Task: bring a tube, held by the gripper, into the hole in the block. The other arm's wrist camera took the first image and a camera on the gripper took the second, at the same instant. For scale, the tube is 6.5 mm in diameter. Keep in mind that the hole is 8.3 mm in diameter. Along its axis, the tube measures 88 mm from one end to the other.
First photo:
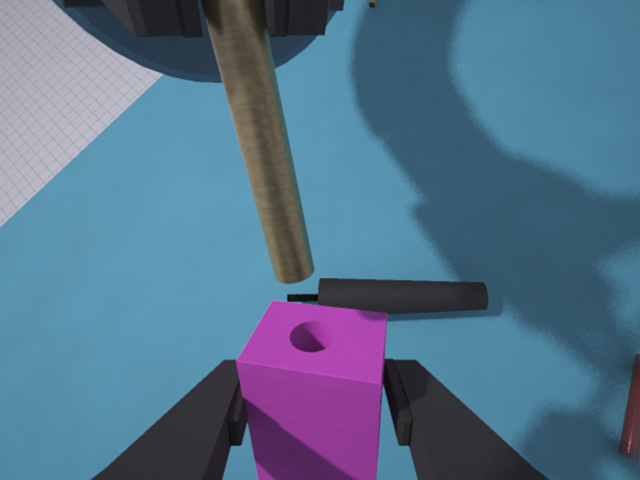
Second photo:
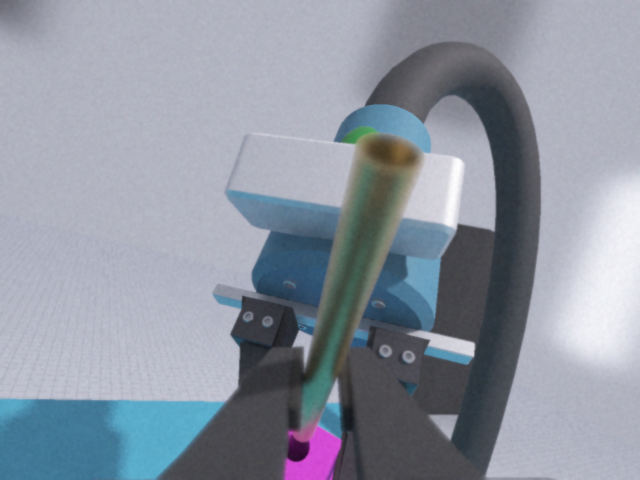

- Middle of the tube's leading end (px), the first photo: x=294, y=271
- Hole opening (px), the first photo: x=312, y=335
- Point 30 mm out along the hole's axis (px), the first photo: x=303, y=172
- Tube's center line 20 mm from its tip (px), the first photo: x=265, y=145
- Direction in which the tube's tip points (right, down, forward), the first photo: [0.16, 0.88, 0.45]
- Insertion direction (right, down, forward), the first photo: [0.03, 0.90, 0.43]
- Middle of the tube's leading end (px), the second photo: x=303, y=428
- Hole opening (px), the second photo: x=296, y=446
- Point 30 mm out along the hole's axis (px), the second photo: x=290, y=413
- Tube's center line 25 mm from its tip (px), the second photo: x=313, y=396
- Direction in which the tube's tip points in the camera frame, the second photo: [-0.13, 0.69, 0.72]
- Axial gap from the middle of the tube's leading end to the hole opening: 15 mm
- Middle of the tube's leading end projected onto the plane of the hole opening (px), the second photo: x=305, y=443
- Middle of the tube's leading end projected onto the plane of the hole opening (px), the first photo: x=299, y=342
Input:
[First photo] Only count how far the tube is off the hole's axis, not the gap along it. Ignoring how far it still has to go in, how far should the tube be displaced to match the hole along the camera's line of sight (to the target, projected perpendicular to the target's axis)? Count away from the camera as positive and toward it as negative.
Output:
+1 mm
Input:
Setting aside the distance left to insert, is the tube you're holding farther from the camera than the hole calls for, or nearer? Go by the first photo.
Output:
Nearer
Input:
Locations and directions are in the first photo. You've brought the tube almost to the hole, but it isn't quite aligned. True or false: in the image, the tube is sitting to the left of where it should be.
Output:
True
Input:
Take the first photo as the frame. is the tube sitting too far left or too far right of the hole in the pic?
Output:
too far left
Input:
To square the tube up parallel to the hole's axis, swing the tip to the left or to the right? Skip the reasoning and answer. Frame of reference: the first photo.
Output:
Left
